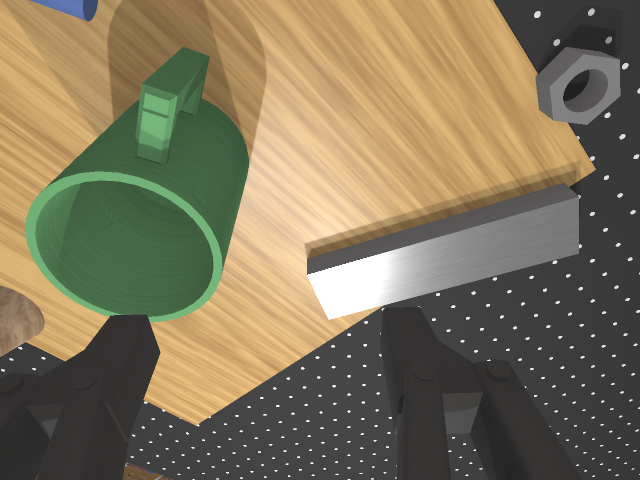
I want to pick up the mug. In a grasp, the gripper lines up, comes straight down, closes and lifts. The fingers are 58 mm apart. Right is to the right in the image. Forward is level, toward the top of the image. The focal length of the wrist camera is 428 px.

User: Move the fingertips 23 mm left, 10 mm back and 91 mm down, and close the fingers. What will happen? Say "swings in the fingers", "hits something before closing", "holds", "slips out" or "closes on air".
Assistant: holds

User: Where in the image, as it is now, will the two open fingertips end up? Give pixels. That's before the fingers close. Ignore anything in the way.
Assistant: [167, 193] and [298, 190]
